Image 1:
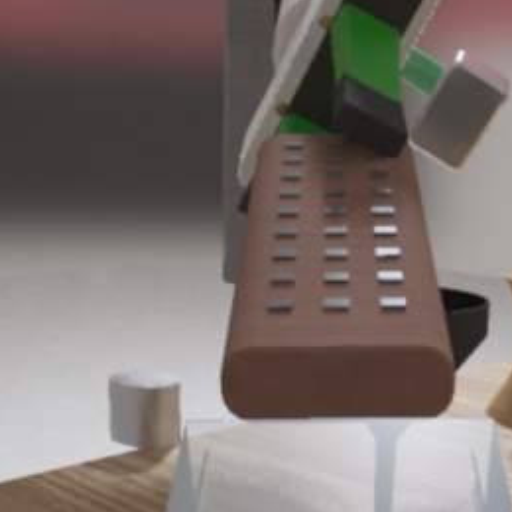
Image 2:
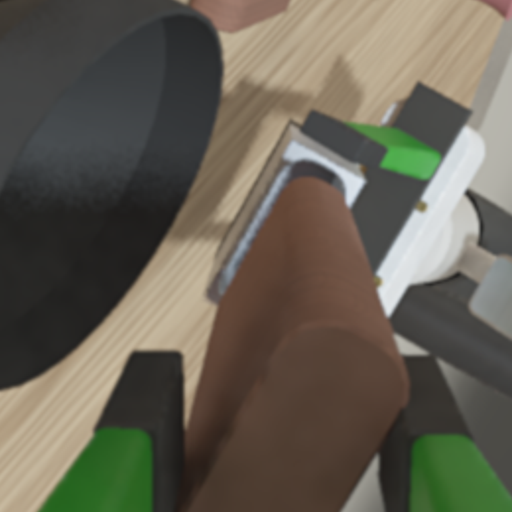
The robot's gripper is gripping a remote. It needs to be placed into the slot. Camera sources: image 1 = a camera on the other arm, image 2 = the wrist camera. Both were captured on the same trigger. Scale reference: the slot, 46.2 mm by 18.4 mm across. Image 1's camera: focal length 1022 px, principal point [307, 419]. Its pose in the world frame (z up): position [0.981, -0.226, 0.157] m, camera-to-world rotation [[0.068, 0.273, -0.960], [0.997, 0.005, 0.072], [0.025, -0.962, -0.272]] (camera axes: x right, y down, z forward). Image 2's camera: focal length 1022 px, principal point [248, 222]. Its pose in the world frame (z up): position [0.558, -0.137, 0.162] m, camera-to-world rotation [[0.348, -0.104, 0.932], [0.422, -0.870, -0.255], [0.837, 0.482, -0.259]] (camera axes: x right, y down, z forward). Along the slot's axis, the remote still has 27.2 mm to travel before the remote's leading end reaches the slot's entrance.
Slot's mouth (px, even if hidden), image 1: [339, 472]
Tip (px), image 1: [337, 387]
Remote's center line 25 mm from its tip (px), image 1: [336, 324]
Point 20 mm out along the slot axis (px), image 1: [338, 407]
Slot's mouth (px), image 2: [282, 241]
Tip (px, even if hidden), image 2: [281, 264]
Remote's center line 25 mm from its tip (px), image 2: [280, 289]
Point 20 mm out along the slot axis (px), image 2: [282, 257]
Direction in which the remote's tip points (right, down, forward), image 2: [0.04, -0.18, 0.98]
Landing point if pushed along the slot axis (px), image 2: [281, 241]
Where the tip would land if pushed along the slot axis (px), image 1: [337, 472]
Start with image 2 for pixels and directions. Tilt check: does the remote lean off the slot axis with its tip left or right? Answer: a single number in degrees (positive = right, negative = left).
0
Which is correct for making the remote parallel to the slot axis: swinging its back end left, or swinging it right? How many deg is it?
0°
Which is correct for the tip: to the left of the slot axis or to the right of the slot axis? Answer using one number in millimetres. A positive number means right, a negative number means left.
-0.1
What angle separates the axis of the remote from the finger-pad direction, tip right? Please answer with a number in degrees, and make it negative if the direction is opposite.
0
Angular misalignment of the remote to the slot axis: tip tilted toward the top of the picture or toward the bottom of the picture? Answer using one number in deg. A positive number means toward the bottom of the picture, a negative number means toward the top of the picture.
0
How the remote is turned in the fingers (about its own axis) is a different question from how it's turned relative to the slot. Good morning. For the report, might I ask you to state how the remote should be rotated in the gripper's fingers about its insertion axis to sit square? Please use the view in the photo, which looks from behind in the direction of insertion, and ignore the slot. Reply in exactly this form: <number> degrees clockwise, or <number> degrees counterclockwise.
29 degrees counterclockwise
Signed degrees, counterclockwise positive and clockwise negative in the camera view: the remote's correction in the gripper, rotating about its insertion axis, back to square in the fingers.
29°
